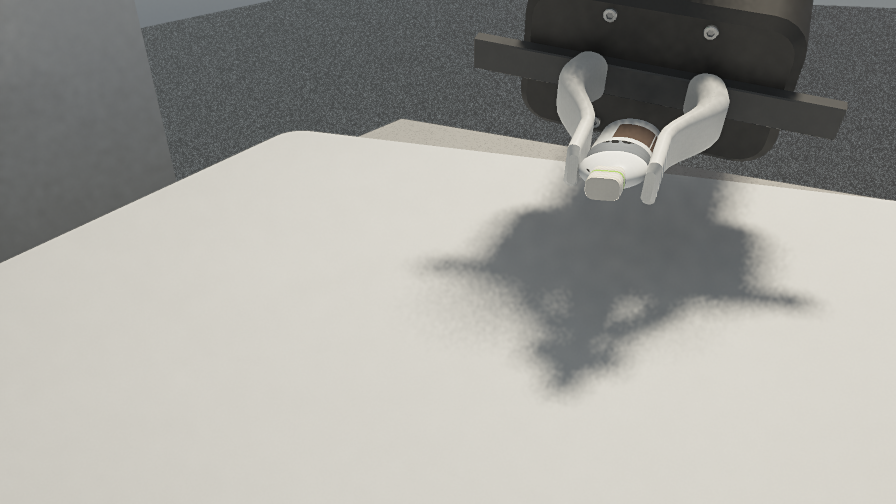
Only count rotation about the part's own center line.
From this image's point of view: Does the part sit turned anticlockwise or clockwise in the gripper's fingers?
anticlockwise
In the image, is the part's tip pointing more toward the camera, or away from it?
toward
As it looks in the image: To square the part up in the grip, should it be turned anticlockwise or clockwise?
clockwise
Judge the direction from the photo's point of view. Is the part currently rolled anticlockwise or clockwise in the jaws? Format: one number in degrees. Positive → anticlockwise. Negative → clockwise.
9
